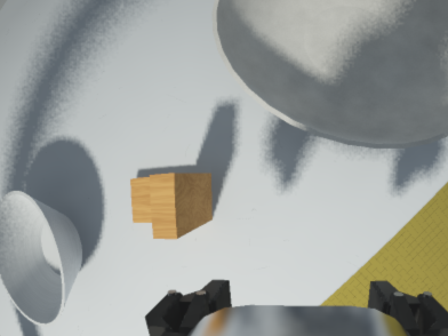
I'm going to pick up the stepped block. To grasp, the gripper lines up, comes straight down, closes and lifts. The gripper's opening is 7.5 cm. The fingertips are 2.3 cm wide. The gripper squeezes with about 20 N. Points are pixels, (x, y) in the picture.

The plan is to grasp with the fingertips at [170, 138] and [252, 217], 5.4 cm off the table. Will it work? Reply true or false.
false
